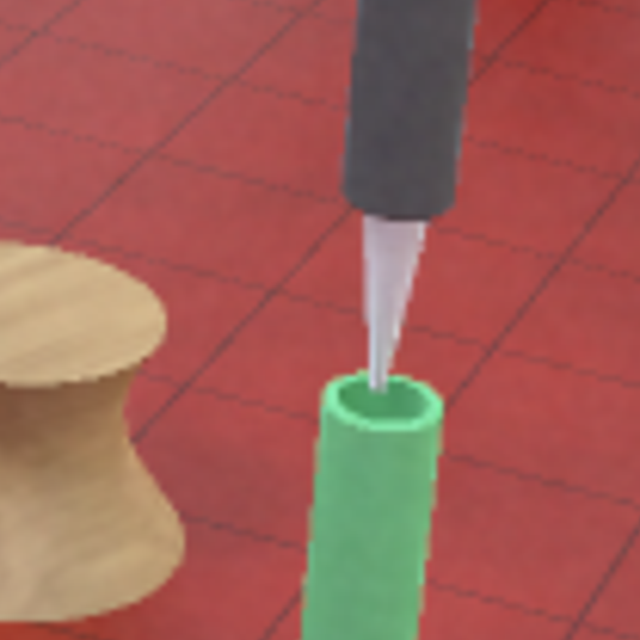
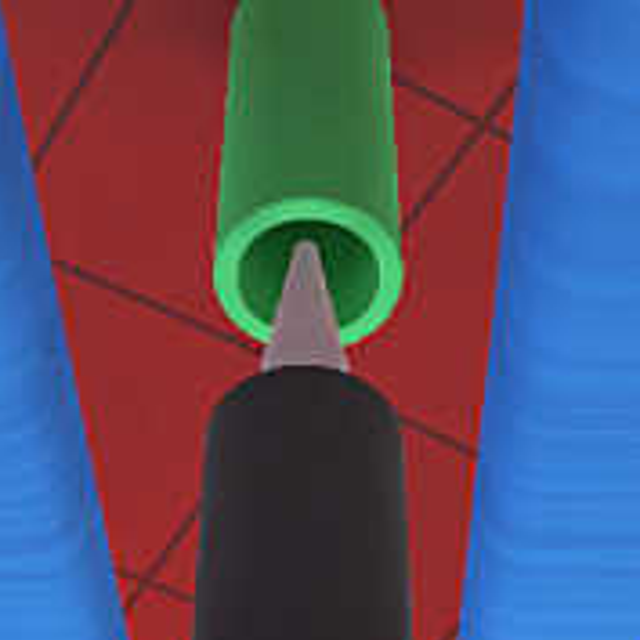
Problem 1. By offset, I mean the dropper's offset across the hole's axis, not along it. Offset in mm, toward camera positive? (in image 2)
4 mm
